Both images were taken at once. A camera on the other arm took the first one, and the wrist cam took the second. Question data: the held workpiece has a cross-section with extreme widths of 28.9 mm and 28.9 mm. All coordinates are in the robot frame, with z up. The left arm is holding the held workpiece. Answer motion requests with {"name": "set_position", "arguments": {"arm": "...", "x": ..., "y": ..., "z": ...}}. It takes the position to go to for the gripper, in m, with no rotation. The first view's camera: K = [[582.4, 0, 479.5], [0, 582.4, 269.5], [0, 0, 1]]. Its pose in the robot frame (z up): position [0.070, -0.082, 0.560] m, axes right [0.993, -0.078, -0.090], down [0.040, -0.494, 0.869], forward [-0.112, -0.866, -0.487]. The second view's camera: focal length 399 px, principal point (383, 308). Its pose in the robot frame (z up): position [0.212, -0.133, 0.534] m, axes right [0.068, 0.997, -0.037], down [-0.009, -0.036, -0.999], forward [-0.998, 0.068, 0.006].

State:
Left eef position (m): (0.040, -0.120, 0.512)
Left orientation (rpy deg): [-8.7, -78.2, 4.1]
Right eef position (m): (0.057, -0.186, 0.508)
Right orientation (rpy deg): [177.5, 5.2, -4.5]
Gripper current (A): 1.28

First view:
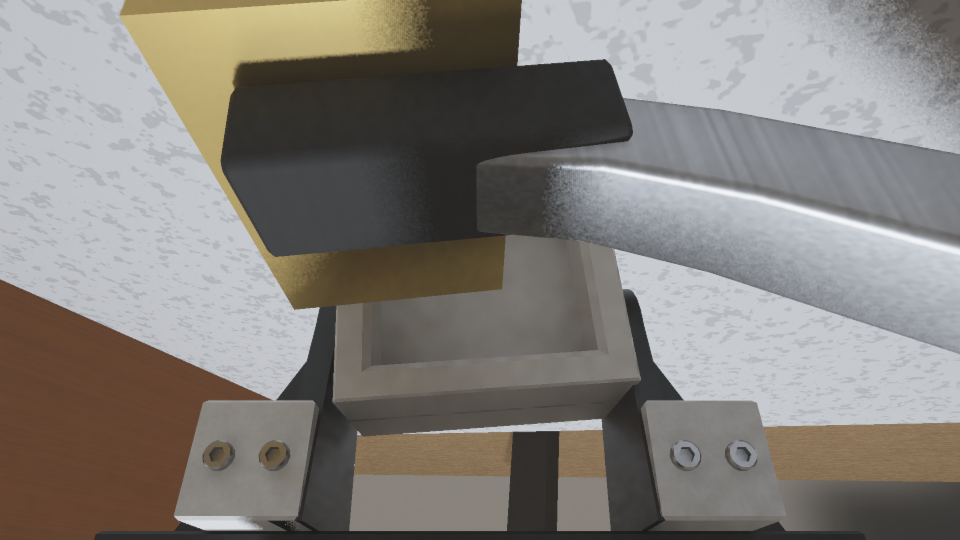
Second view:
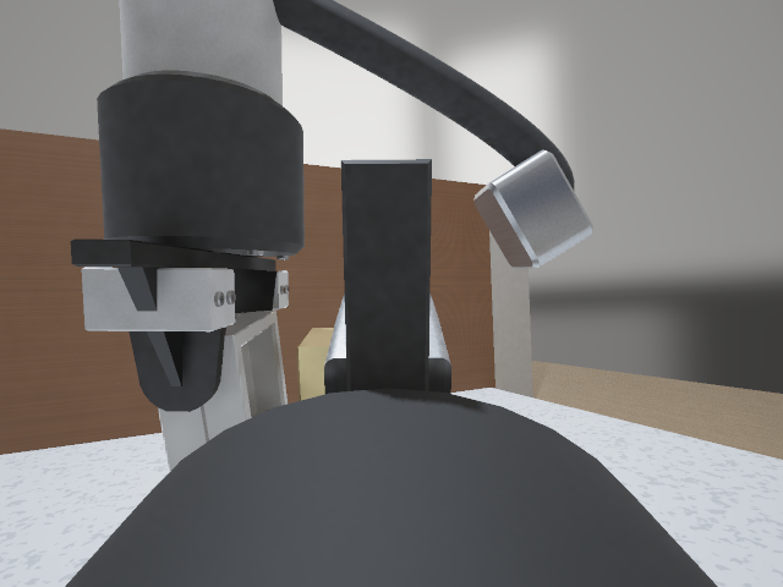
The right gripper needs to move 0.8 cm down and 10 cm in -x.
{"name": "set_position", "arguments": {"arm": "right", "x": -0.043, "y": -0.186, "z": 0.500}}
